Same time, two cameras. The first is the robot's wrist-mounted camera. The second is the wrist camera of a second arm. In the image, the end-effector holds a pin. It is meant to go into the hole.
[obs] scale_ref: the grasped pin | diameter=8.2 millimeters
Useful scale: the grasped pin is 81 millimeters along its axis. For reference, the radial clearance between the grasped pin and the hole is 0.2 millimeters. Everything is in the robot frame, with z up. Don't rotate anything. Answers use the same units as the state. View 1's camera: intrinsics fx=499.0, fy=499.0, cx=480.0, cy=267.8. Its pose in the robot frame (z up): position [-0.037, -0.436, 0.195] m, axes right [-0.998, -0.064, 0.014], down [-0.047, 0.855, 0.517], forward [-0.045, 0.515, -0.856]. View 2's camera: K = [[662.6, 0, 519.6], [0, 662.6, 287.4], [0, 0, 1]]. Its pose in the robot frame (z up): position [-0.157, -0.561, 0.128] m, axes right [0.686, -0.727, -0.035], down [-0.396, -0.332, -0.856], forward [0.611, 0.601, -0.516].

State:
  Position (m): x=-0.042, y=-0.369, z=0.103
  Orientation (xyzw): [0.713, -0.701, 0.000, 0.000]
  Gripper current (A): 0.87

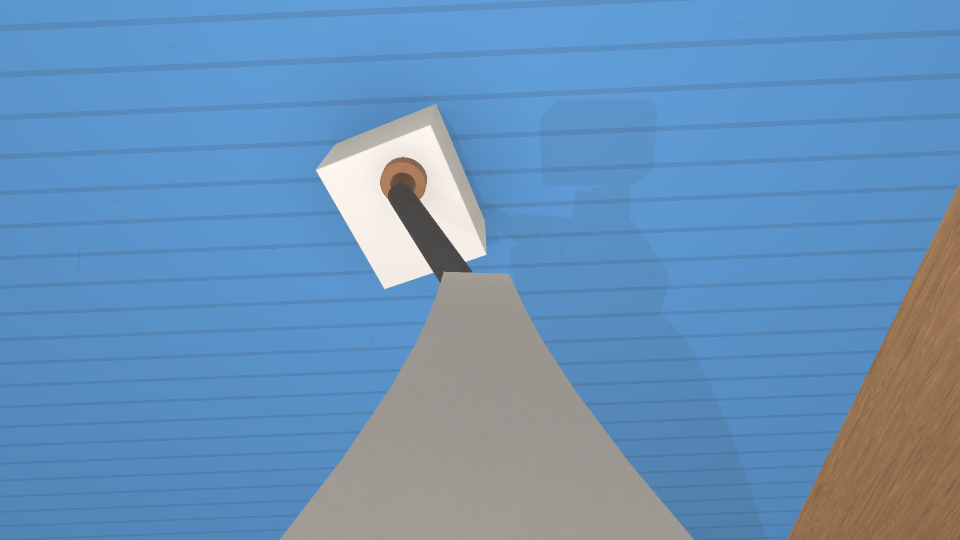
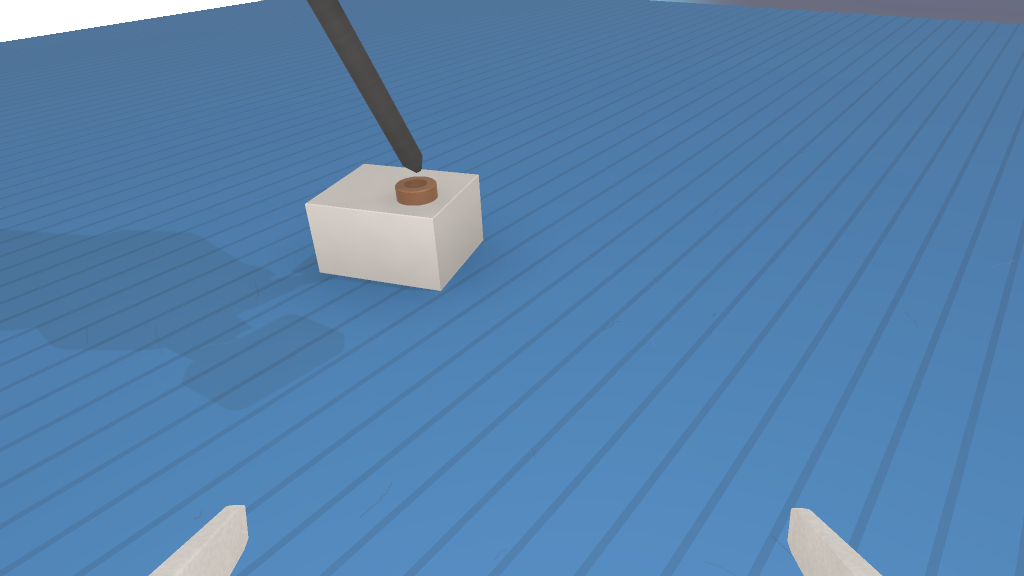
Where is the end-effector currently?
x=-0.042, y=-0.369, z=0.103
